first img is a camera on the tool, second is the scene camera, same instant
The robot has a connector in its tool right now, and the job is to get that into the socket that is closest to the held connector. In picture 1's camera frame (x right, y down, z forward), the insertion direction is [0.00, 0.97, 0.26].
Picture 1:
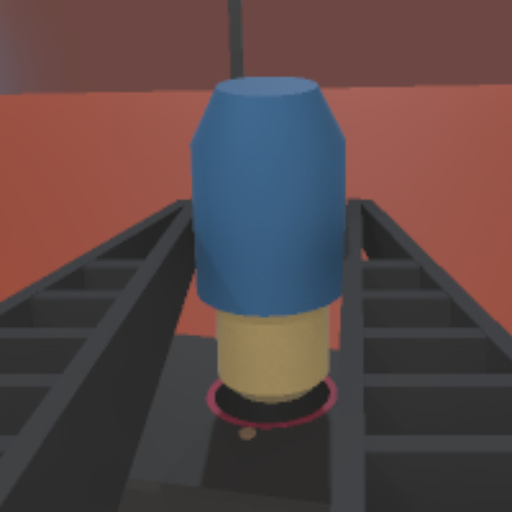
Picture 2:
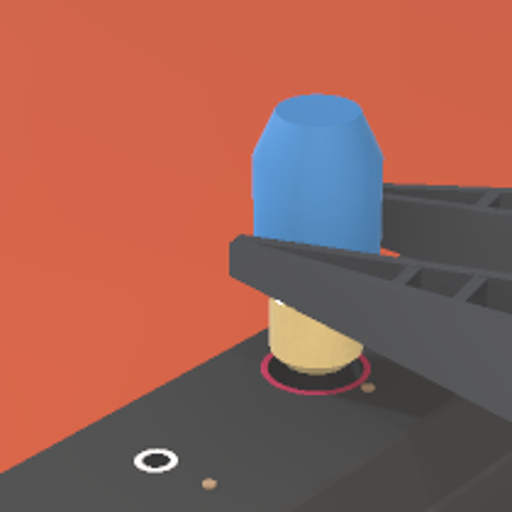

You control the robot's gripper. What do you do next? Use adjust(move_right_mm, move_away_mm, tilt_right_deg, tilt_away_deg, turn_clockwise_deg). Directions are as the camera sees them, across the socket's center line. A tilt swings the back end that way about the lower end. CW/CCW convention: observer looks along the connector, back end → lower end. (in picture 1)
adjust(-0.3, 0.0, 0, 0, 0)
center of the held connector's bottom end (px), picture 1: [274, 383]
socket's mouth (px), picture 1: [272, 394]
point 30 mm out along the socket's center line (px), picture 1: [267, 178]
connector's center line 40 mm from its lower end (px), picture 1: [267, 88]
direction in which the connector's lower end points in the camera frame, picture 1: [0.00, 0.97, 0.26]
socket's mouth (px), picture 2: [315, 367]
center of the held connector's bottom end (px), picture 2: [316, 358]
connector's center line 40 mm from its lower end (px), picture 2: [318, 112]
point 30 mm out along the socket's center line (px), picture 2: [317, 188]
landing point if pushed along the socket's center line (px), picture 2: [316, 366]
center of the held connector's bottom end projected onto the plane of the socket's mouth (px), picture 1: [274, 393]
